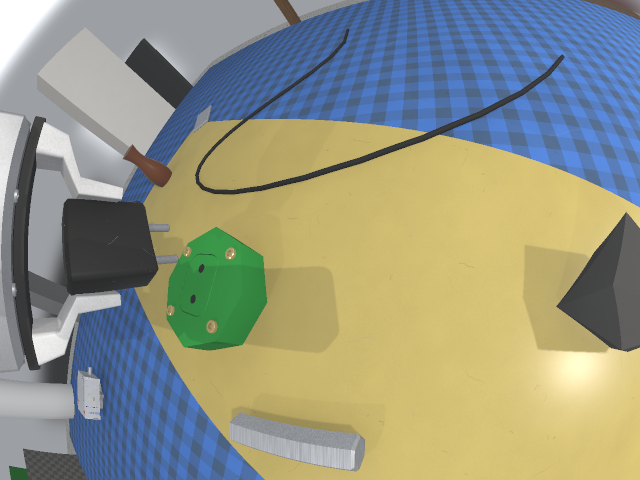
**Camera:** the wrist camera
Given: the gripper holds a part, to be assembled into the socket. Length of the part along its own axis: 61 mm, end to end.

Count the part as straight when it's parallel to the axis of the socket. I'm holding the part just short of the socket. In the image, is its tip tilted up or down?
Up

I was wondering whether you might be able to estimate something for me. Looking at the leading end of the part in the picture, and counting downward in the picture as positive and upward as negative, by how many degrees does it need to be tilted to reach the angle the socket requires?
+24°

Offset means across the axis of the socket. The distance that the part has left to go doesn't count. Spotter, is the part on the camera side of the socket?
No

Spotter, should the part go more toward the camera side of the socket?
Yes

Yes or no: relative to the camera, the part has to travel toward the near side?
Yes

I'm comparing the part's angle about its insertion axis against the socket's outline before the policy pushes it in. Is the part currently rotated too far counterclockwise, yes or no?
Yes.

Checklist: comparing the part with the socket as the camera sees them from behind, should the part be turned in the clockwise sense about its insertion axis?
Yes

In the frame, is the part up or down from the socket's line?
It's up from the line in the frame.

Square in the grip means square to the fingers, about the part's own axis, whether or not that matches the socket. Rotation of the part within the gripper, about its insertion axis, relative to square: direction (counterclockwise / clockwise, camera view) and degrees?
counterclockwise, 29°

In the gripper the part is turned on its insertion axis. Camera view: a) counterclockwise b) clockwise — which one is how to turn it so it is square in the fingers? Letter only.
b
